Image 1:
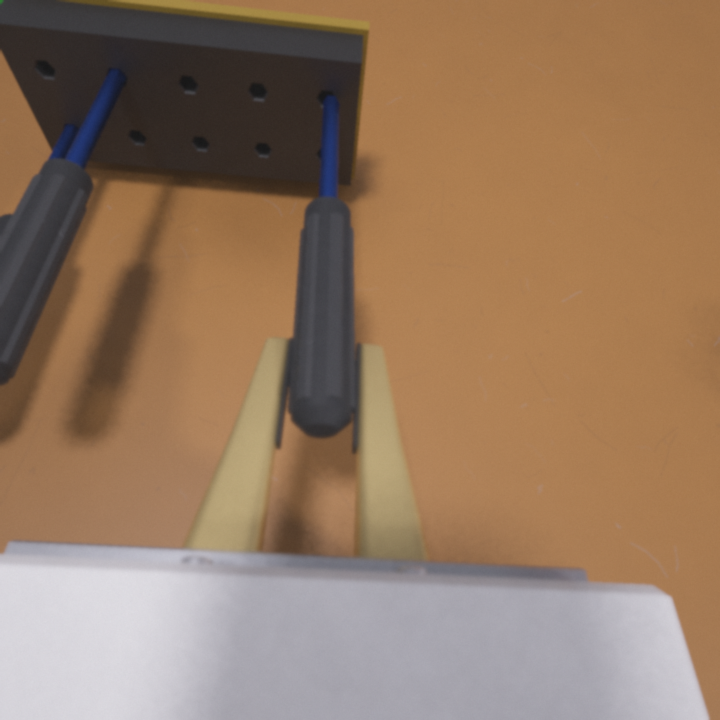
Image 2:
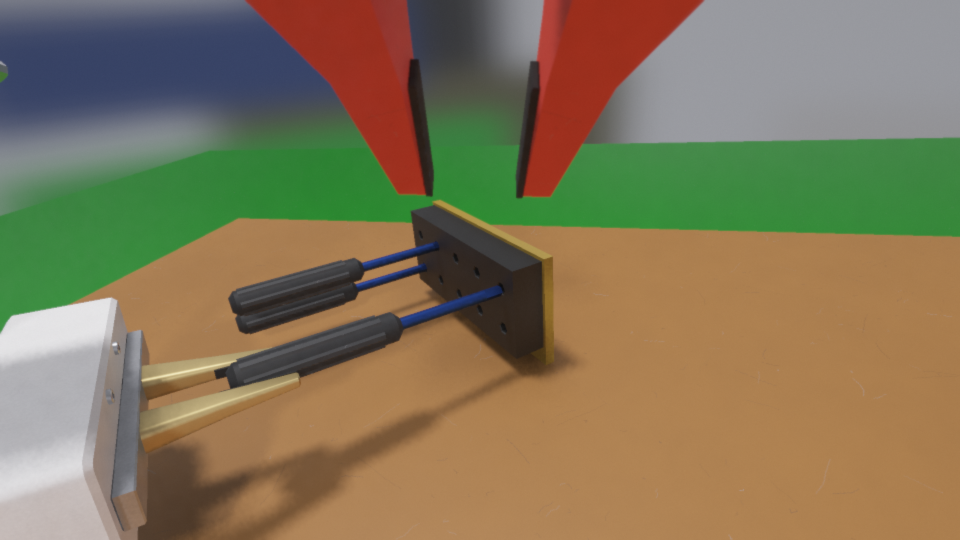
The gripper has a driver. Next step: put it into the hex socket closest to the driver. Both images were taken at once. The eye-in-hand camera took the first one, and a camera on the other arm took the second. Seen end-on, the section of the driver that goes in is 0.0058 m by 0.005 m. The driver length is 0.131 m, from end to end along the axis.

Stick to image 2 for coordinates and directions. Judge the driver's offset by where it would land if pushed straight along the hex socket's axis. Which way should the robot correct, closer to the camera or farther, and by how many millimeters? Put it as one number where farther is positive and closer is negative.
+1.7 mm

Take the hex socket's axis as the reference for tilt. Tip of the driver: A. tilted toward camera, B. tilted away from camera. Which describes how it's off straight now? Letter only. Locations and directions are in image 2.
B

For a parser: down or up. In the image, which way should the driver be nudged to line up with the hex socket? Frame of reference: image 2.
up

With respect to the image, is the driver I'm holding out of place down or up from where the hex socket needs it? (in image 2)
down
